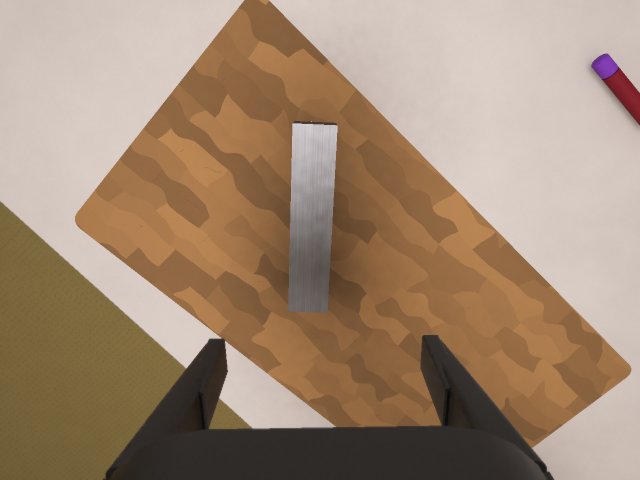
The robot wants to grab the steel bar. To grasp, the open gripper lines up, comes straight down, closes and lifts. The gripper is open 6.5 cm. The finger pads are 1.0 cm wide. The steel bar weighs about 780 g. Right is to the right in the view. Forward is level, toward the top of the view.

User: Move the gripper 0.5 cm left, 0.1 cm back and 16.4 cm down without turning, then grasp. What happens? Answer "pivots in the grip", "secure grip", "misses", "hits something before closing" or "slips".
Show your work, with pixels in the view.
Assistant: Open fingertips: (267, 223) and (361, 221)
Their height above the table: 1.6 cm
Way in: clear.
The fingers overlap it by 1.2 cm from their tips.
Width at the pads: 2.8 cm
Once gripped, the pads press on it head-on.
Weight: about 780 g
Center of mass: (311, 219), 0.2 cm horizontally from the middle of where it's gripped
The pads can hold that.
Answer: secure grip

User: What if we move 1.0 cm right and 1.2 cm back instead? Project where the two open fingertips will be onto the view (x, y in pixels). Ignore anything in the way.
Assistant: (257, 385) and (447, 382)

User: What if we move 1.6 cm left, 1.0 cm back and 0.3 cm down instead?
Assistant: (185, 376) and (371, 373)

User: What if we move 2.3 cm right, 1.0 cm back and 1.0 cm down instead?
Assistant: (296, 364) and (475, 361)

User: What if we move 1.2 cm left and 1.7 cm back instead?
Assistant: (194, 396) and (382, 393)

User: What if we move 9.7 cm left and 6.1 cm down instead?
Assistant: (44, 282) and (183, 279)

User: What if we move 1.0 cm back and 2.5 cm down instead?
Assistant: (240, 342) and (405, 339)

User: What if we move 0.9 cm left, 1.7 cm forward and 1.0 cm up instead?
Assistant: (185, 325) and (401, 322)
